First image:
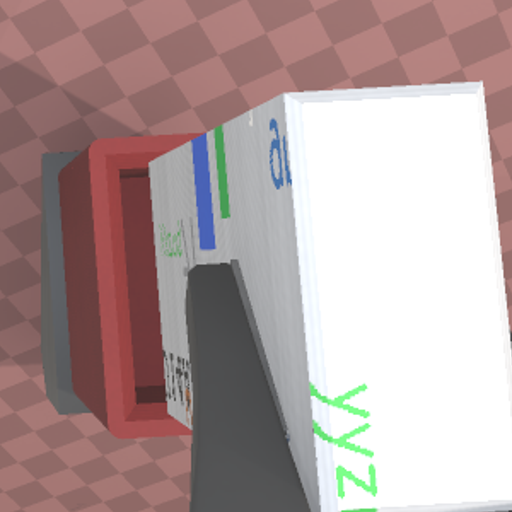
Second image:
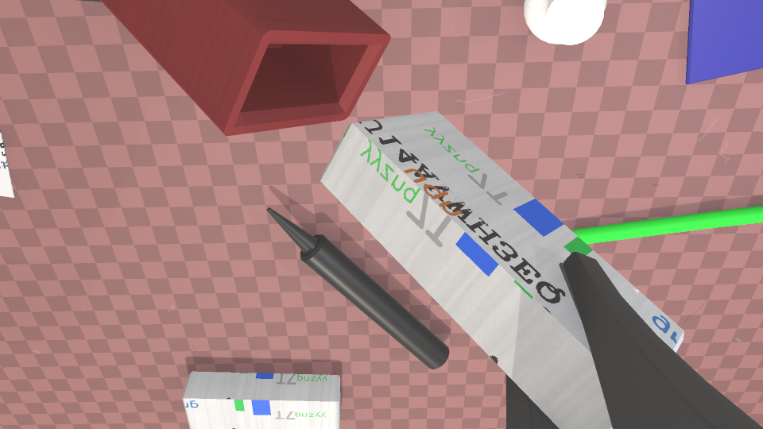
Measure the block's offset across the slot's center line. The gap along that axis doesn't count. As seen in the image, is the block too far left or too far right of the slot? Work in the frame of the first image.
Too far left
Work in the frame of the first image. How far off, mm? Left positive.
0.6 mm
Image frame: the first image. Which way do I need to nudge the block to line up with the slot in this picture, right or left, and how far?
Right, 0.6 mm
